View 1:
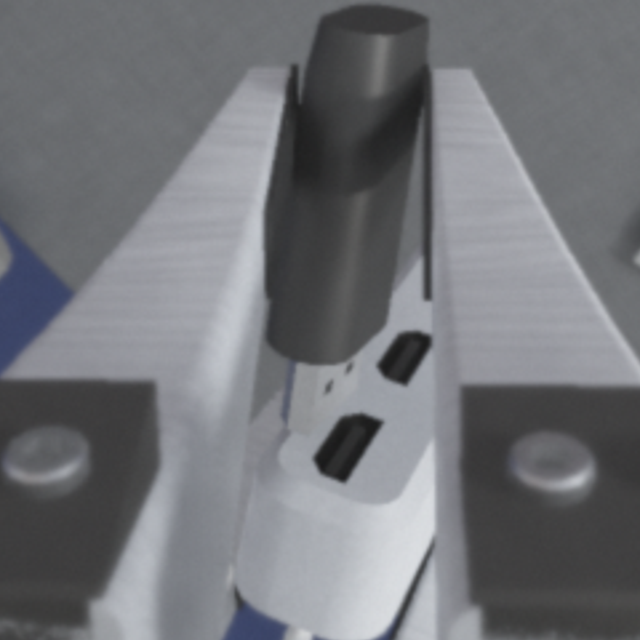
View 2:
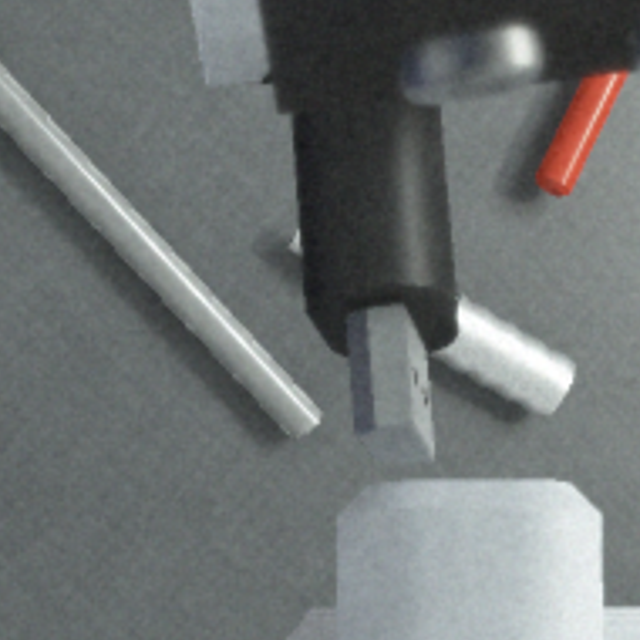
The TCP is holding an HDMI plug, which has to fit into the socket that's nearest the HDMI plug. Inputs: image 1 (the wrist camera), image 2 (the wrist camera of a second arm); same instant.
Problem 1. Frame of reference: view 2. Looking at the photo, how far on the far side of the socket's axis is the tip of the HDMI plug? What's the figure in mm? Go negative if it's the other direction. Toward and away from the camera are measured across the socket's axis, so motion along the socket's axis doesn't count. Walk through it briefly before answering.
View 2: leading end at [394, 446], socket at [454, 492]
View 1: leading end at [315, 406], socket at [346, 444]
Let g be the gap along the axis, d the offset away from view 2's camera, and s the offset to the right in view 2
s ≈ -4.4 mm
In view 2 it looks 3.4 mm out along the axis: 1.0 g - 0.1 d = 3.4
In view 1 it looks 3.1 mm out along the axis: 0.84 g + 0.53 d - 0.09 s = 3.1
Solving: g = 3.4 mm, d = -0.2 mm
So: -0.2

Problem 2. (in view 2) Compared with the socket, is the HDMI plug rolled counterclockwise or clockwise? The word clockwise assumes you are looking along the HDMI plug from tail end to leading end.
Clockwise

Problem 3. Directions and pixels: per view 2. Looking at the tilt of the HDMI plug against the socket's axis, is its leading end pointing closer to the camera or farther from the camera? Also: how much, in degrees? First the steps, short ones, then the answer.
Leading end at [394, 446]
20 mm back along its center line: [374, 188]
If it were straight, that would be at [394, 181]
The difference has a component of 5.7 px farther from the camera
At about 3.41 px/mm, that's 5.7 / 3.41 = 1.7 mm
Its tail end leans asin(1.7 / 20) = 5° that way, so its leading end points closer to the camera
So: Closer, 5 deg

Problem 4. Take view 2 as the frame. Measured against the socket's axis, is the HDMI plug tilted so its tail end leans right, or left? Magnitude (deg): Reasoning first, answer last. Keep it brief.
Leading end at [394, 446]
20 mm back along its center line: [374, 188]
If it were straight, that would be at [394, 181]
The difference has a component of 20.1 px left
At about 13.33 px/mm, that's 20.1 / 13.33 = 1.5 mm
Its tail end leans asin(1.5 / 20) = 4° that way, so its leading end points right
So: Left, 4 deg

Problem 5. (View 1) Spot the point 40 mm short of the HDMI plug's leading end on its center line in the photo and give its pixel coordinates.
[367, 69]

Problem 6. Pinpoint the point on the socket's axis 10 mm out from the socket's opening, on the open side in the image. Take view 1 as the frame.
[363, 367]

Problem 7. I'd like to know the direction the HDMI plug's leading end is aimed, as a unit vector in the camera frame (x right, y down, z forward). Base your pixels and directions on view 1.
[-0.15, 0.98, 0.15]

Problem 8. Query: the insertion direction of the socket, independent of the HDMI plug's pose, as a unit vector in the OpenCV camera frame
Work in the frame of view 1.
[-0.20, 0.95, 0.25]

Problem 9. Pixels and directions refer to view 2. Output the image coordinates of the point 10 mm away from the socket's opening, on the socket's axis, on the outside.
[453, 359]

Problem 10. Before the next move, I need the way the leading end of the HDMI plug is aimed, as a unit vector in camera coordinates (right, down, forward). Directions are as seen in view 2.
[0.09, 0.98, -0.19]

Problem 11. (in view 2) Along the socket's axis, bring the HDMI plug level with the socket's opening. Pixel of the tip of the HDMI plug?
[394, 492]

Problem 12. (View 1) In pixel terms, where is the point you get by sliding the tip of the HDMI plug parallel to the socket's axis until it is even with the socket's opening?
[310, 432]

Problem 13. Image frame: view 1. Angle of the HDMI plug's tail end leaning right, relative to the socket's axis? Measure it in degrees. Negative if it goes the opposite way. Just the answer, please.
-3

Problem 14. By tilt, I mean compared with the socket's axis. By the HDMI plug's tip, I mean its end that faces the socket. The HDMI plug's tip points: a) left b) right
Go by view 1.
b
